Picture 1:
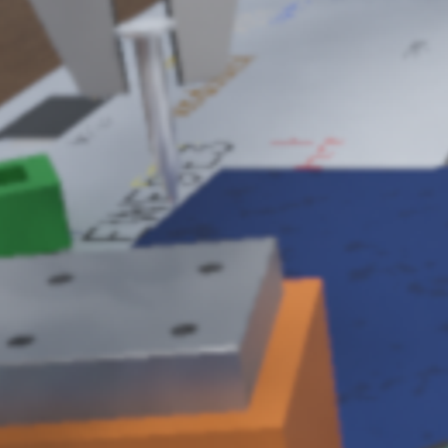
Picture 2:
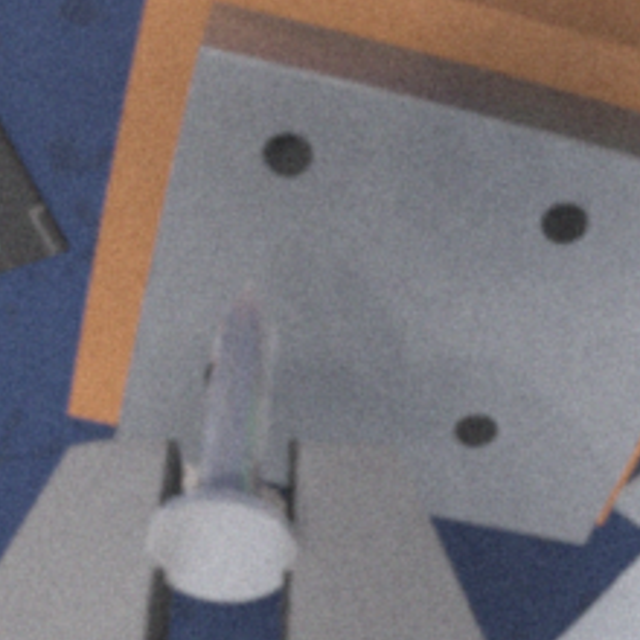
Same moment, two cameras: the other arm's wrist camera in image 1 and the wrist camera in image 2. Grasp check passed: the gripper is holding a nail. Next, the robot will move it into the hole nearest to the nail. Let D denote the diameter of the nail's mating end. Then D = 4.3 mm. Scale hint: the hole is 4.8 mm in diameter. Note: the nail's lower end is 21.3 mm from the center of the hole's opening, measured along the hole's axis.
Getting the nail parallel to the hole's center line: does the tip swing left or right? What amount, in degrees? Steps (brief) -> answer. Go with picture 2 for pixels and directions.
Tip at (253, 281)
20 mm back along its center line: (232, 458)
If it were straight, that would be at (231, 450)
The difference has a component of 1.7 px right
At about 14.82 px/mm, that's 1.7 / 14.82 = 0.1 mm
Its rear end leans asin(0.1 / 20) = 0° that way
Answer: 0 degrees

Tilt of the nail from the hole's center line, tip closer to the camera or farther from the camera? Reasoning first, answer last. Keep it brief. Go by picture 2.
If it were straight, the nail would be seen about 35° from end-on
It's seen about 37° from end-on
Its rear end leans 37 - 35 = 2° farther from the camera, so its tip points closer to the camera
Answer: closer

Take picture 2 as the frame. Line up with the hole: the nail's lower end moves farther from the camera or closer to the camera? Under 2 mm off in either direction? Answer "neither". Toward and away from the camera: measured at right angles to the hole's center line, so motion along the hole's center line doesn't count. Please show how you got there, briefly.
Picture 2: tip at (253, 281), hole at (287, 155)
Picture 1: tip at (173, 205), hole at (184, 329)
Let g be the gap along the axis, d the offset away from picture 2's camera, and s the offset to the right in picture 2
s ≈ -1.5 mm
In picture 2 it looks 10.2 mm out along the axis: 0.49 g + 0.87 d + 0.01 s = 10.2
In picture 1 it looks 19.6 mm out along the axis: 0.93 g + 0.37 d + 0.04 s = 19.6
Solving: g = 21.2 mm, d = -0.2 mm
Answer: neither

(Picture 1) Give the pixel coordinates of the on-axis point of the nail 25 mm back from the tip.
(148, 48)

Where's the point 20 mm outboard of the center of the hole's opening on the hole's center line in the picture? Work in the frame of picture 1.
(165, 213)

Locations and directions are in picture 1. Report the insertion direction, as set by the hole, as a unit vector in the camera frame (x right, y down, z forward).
[0.11, 0.91, 0.40]

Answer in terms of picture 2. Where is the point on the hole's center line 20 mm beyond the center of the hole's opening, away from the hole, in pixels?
(273, 277)

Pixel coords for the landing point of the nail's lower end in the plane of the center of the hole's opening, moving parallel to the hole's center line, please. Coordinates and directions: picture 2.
(271, 150)

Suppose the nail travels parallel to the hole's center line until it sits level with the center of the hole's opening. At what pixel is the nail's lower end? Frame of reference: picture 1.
(193, 329)
